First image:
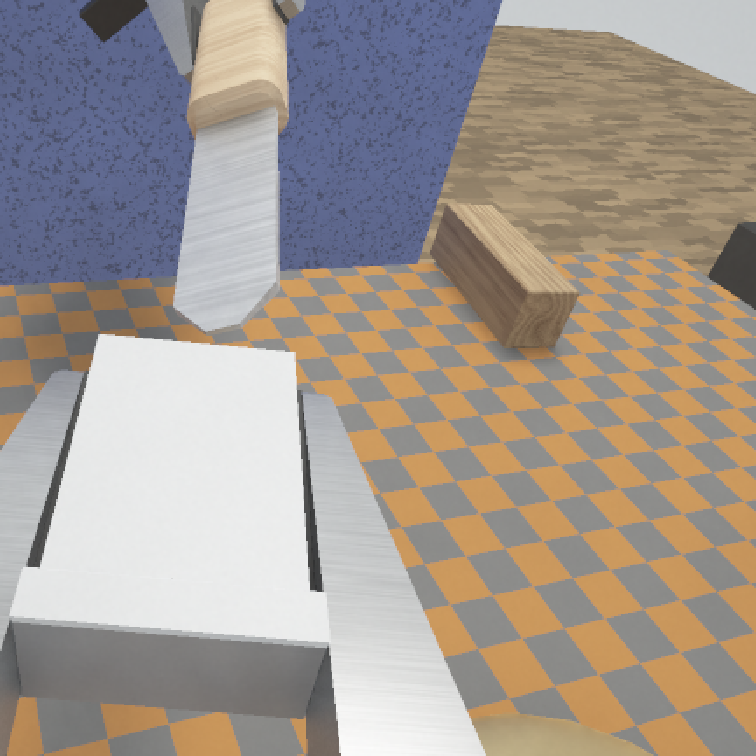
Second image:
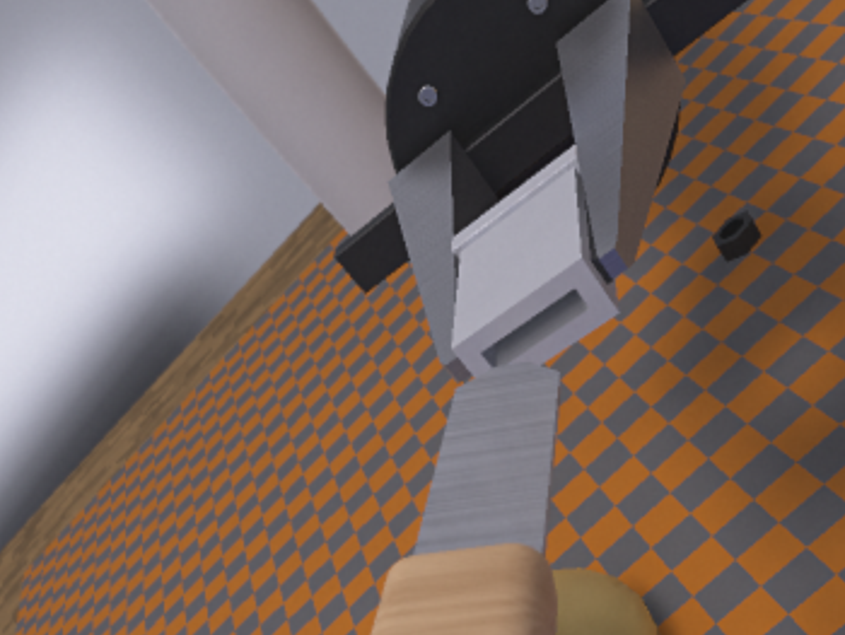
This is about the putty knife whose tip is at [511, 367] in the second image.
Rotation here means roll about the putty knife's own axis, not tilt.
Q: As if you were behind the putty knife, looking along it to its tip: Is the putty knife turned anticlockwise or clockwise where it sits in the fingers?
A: anticlockwise
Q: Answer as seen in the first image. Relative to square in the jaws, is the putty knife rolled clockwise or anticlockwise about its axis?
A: clockwise
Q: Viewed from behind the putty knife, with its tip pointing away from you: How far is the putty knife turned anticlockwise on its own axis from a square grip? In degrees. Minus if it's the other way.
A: +17
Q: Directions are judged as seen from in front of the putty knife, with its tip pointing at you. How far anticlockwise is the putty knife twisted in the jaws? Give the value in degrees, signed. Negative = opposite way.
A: -17
